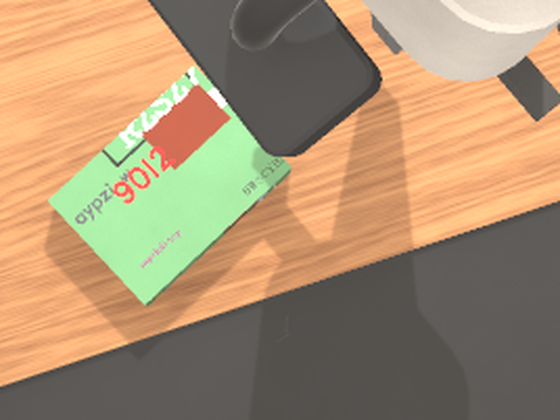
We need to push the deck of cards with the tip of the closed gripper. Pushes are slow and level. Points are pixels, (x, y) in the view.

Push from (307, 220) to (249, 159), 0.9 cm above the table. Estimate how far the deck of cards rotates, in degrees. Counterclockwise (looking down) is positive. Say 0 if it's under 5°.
20
